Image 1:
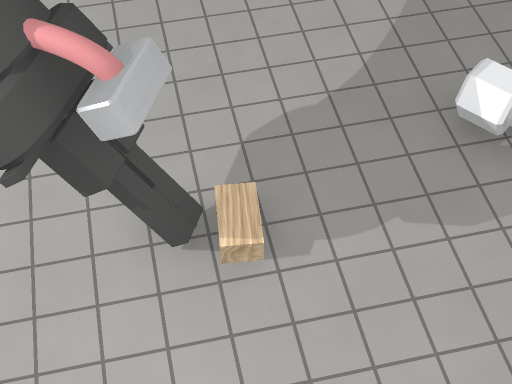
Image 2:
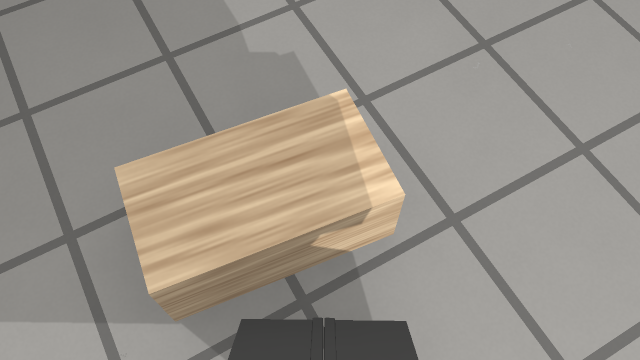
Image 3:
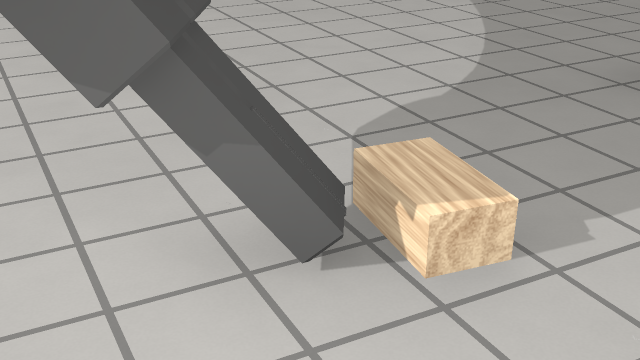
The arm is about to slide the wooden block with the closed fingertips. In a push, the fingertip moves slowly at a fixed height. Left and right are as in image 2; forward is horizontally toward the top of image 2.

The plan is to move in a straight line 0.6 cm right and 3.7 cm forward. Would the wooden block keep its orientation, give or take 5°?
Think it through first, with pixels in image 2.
The push goes from [323, 353] to [351, 171].
In image 2, it goes mostly up.
The center of mass is at [262, 202]. Projected to the push's height, it's at [263, 207].
The push's line passes right of the center of mass.
Pushing up, right of the center of mass, turns it counterclockwise.
Answer: No.
